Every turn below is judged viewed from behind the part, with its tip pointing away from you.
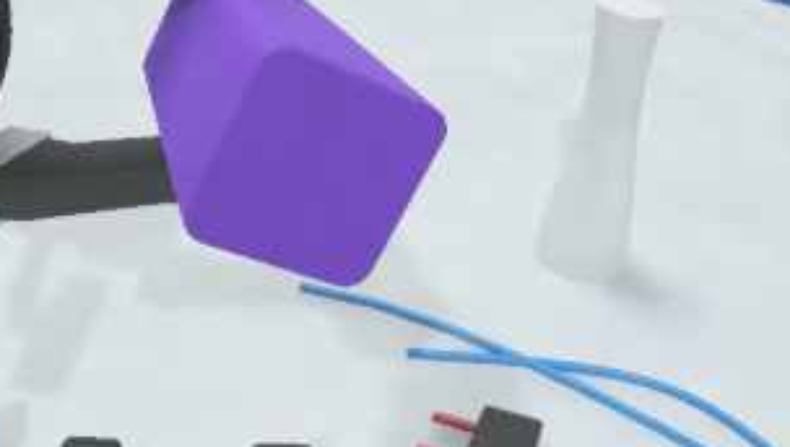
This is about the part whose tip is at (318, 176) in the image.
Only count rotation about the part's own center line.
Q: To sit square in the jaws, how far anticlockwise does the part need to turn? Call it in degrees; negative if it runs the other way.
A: -26
